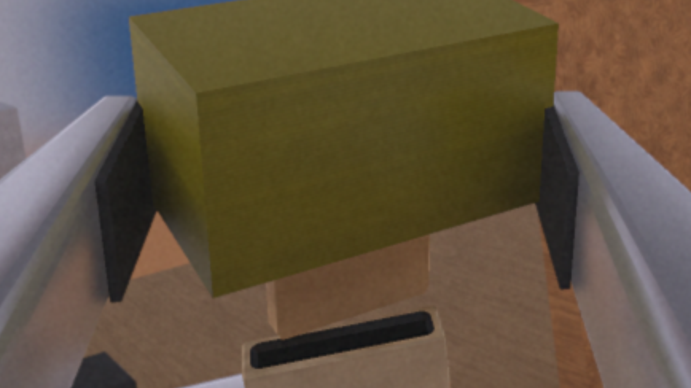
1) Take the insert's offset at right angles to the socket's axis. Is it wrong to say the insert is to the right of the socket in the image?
No
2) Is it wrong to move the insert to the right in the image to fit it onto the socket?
Yes
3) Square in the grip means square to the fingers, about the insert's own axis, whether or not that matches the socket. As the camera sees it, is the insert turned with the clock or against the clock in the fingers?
against
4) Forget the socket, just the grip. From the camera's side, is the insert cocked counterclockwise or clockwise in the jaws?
counterclockwise
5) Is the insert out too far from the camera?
Yes
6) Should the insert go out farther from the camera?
No
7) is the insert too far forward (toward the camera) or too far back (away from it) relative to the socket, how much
too far back, 2.5 mm
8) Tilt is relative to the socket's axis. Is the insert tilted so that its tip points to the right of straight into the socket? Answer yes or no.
no
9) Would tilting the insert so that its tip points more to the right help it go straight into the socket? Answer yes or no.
yes
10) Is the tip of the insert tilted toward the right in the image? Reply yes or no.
no
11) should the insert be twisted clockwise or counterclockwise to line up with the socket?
clockwise
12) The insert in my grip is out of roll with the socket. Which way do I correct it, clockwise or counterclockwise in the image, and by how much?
Clockwise, by 19°.
